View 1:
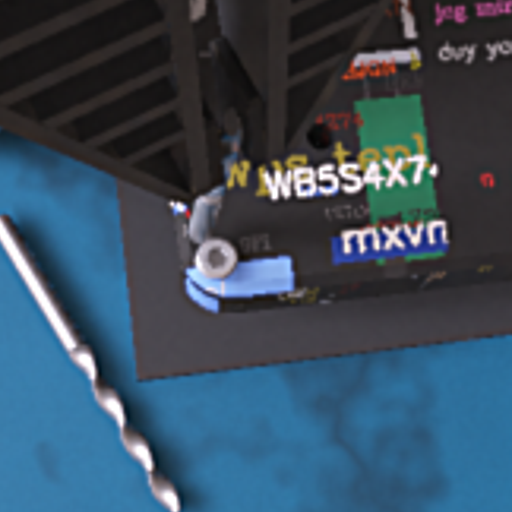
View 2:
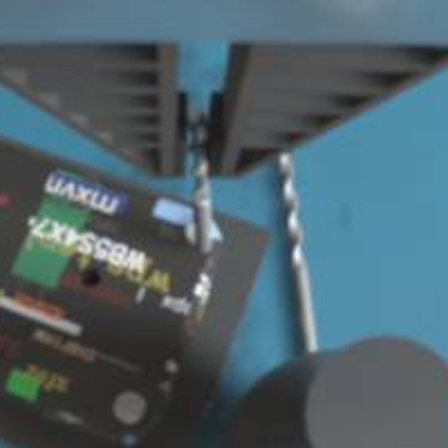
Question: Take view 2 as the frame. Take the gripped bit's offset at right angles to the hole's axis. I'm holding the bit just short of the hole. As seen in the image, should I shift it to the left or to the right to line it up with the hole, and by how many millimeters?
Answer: To the left, 23.8 mm

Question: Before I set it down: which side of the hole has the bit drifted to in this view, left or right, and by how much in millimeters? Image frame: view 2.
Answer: Right, 23.8 millimeters

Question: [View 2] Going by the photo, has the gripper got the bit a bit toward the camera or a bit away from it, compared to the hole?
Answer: A bit away from the camera, 4.3 mm.

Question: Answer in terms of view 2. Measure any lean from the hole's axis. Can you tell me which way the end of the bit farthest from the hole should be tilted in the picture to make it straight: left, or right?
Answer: Right

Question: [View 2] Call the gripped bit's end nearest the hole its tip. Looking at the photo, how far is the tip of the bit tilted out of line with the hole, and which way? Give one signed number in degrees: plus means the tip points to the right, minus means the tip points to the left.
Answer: 3°

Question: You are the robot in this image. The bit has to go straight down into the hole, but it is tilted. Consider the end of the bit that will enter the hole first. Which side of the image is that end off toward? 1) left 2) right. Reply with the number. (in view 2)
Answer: 2
